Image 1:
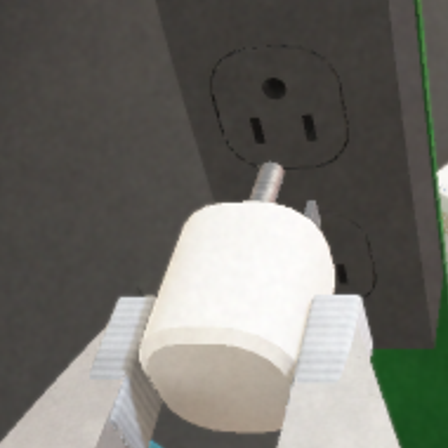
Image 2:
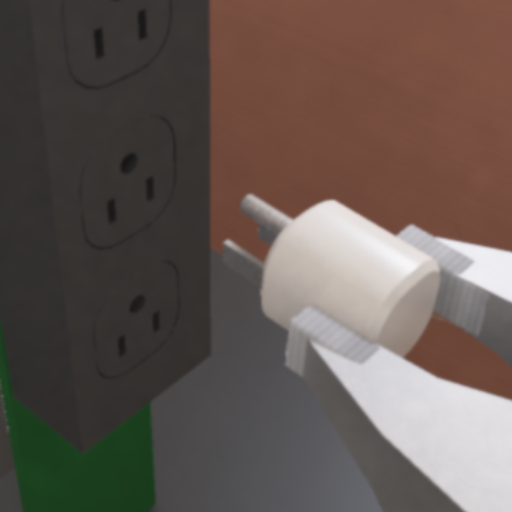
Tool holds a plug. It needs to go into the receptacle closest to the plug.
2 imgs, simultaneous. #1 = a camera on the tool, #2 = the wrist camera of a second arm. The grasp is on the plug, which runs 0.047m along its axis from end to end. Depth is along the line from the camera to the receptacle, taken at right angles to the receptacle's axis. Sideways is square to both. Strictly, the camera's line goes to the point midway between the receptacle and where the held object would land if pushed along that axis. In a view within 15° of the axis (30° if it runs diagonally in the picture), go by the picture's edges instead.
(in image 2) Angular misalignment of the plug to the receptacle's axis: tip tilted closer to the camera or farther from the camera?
closer

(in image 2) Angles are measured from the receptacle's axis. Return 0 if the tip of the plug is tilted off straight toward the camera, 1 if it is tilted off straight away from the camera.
0

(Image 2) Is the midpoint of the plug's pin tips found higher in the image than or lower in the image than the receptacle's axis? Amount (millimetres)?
higher, 6 mm

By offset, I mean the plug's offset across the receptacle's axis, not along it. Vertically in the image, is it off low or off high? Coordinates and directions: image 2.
High

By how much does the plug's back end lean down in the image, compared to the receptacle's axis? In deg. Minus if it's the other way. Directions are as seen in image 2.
2

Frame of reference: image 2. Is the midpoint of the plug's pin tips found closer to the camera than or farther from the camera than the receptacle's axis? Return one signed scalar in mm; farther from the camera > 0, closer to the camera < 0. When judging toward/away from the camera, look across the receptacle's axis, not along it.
5

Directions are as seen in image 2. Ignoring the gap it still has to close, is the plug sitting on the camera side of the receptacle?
No
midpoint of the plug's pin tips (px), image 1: (279, 192)
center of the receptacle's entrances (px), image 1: (279, 110)
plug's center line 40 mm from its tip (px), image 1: (231, 355)
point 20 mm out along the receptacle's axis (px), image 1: (255, 162)
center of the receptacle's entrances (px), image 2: (130, 183)
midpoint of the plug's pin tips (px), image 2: (243, 221)
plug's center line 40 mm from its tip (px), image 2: (379, 307)
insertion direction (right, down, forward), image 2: [-0.77, -0.40, 0.49]
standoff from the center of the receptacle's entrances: 31 mm
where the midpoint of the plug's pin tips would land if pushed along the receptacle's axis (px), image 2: (153, 169)
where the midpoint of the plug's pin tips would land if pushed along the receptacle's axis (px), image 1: (312, 108)
